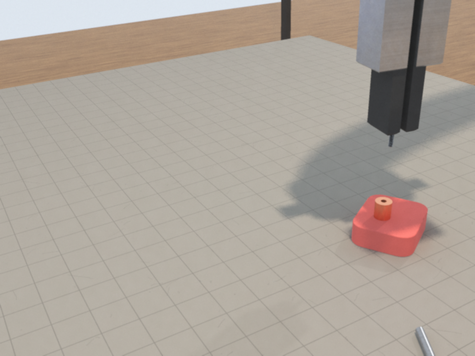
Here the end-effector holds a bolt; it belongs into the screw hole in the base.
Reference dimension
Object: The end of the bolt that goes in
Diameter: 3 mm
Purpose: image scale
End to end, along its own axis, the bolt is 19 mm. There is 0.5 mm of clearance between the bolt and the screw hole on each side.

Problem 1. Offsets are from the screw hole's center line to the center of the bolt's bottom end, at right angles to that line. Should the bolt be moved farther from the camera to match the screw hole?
No
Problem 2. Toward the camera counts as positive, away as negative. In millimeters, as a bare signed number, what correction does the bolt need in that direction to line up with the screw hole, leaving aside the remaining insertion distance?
4
